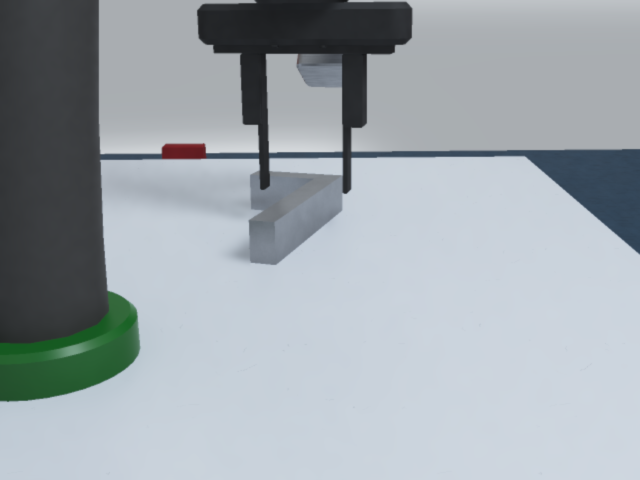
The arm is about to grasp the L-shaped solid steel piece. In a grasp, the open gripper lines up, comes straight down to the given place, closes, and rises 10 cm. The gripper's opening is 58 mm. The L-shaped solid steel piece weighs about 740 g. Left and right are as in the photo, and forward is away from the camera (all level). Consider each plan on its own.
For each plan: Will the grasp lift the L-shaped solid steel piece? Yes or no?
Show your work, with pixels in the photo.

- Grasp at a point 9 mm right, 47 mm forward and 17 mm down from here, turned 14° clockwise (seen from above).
Open fingertips: (287, 193) and (352, 201)
Their height above the table: 9 mm
Way in: a finger hits the L-shaped solid steel piece at (280, 172).
Answer: No

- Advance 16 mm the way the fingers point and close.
Open fingertips: (268, 209) and (344, 213)
Their height above the table: 10 mm
Way in: clear.
The fingers overlap it by 18 mm from their tips.
Width at the pads: 17 mm
Once gripped, the pads press on it head-on.
Weight: about 740 g
Center of mass: (296, 207), 12 mm horizontally from the middle of where it's gripped
The pads can hold that.
Answer: Yes
